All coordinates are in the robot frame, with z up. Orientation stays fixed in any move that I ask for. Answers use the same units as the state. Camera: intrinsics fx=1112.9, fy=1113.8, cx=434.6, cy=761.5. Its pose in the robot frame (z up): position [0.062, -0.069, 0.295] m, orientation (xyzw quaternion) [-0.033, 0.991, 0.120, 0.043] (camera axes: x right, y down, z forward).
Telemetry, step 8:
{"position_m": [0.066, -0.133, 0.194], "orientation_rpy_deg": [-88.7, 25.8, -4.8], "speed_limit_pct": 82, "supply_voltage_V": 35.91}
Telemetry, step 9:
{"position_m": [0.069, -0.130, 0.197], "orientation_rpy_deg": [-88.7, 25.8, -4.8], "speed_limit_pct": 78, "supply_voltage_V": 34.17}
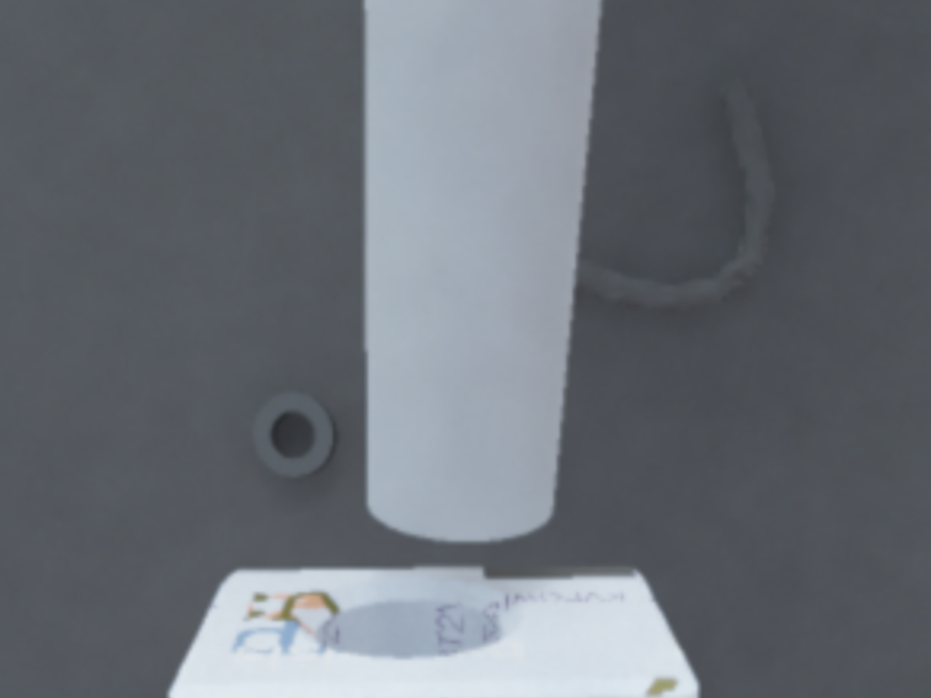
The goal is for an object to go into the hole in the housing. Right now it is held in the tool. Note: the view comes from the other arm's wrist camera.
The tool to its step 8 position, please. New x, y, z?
[0.066, -0.133, 0.194]
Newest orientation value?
[-88.7, 25.8, -4.8]
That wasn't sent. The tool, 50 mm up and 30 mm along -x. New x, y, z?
[0.039, -0.130, 0.247]
